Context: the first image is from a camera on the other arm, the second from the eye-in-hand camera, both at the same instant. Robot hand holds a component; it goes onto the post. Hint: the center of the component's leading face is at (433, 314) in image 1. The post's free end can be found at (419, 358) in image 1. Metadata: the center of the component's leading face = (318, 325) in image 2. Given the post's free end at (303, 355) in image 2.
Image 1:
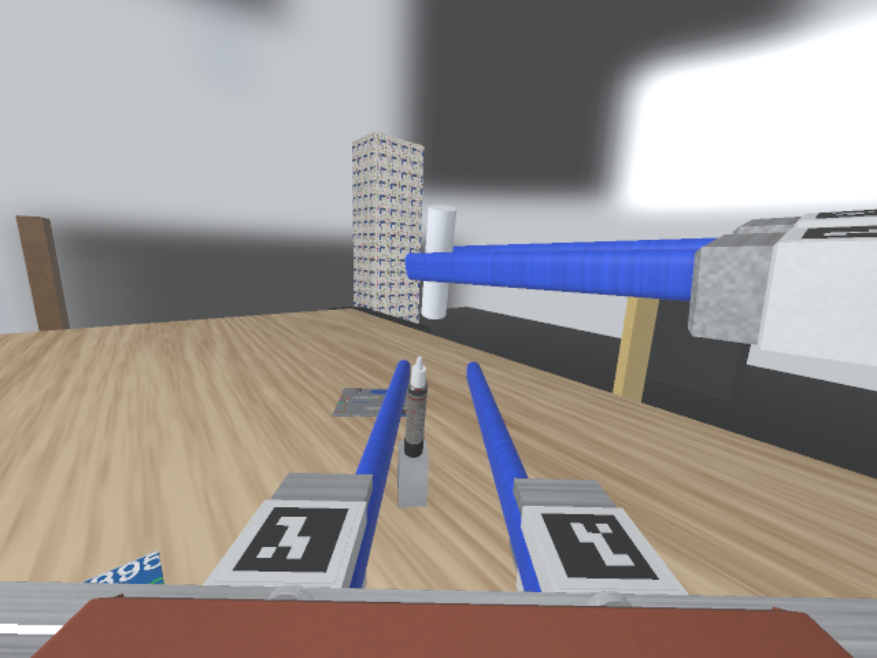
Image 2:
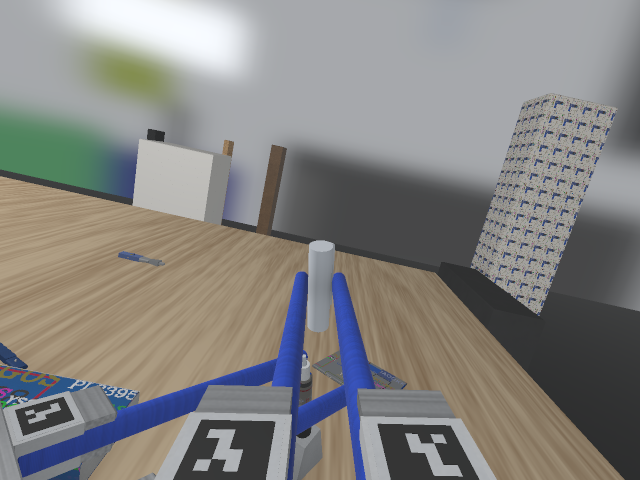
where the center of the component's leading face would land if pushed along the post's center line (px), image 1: (430, 352)
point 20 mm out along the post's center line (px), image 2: (304, 323)
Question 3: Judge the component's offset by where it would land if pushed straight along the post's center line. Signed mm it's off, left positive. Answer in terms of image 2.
-6.3 mm
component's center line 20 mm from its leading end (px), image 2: (319, 289)
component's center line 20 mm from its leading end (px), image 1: (437, 267)
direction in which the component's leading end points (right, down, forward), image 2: [-0.03, 0.89, 0.45]
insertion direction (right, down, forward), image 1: [-0.08, 0.86, 0.50]
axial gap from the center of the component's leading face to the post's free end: 0.0190 m
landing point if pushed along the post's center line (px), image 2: (316, 355)
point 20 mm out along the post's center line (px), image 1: (422, 316)
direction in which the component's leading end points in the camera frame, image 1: [-0.08, 0.86, 0.50]
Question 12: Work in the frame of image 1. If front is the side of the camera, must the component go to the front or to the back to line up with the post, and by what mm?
To the front, 4.5 mm.
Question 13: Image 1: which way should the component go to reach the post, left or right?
left
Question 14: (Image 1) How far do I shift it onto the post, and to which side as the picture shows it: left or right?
4.4 mm to the left
